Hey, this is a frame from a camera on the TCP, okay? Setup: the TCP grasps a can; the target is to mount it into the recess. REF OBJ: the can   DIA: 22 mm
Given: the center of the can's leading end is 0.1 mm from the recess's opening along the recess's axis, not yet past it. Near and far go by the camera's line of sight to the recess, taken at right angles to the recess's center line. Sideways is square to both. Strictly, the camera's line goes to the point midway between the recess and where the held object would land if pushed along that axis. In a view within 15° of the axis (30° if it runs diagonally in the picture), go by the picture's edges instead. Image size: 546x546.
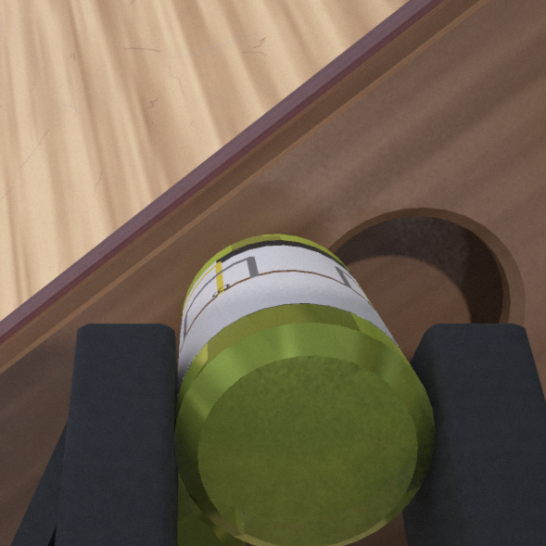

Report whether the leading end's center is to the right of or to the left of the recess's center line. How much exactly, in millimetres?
Left, 15 mm
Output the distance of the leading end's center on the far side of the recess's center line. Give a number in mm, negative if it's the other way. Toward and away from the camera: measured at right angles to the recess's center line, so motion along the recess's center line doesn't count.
-8
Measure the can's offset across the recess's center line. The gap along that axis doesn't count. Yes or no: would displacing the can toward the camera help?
No
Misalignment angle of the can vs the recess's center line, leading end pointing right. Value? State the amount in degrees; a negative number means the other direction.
0.0
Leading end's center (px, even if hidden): (271, 316)
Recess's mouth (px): (410, 318)
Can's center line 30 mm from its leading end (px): (302, 438)
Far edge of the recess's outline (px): (449, 399)
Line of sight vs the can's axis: 21.1°
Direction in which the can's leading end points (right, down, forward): [0.02, -0.32, 0.95]
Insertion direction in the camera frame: [0.02, -0.32, 0.95]
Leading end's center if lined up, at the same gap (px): (411, 318)
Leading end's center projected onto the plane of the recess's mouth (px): (270, 316)
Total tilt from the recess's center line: 0.0°
